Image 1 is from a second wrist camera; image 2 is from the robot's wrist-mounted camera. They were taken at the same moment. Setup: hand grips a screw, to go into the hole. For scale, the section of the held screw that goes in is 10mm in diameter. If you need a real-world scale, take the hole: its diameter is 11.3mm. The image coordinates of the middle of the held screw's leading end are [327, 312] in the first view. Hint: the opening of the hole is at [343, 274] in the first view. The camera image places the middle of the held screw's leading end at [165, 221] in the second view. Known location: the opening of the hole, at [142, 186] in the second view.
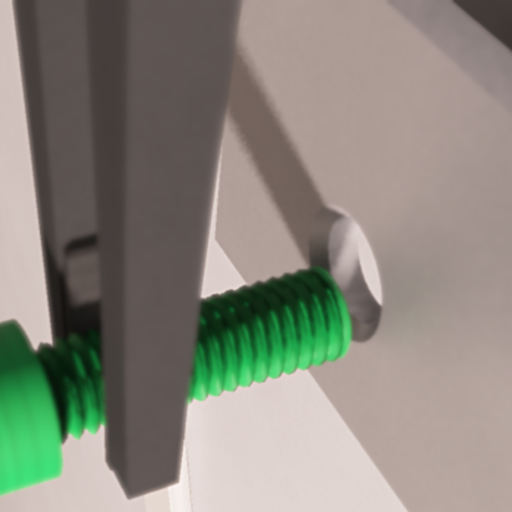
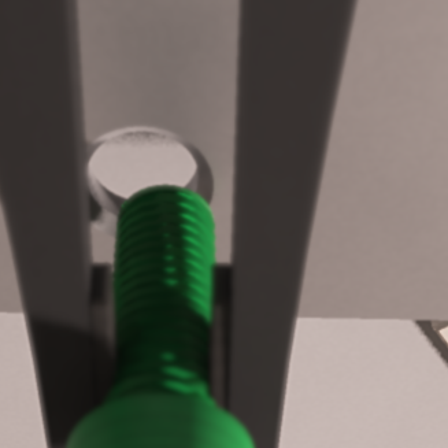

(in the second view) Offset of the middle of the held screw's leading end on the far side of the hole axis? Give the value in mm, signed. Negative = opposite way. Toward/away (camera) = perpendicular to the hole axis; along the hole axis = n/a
2.1
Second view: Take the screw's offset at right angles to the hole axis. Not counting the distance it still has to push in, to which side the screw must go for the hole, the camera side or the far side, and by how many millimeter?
To the camera side, 2.1 mm.
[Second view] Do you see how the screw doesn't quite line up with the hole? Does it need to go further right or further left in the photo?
It needs to go further left.
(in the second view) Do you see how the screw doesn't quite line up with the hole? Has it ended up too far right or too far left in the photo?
It's ended up too far right.
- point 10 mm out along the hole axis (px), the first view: [254, 299]
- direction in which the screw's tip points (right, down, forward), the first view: [0.93, -0.27, 0.25]
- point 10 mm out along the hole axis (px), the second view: [139, 251]
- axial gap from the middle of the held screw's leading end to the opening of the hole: 2.8 mm
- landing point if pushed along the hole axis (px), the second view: [165, 204]
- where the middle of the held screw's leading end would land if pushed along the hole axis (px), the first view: [352, 304]
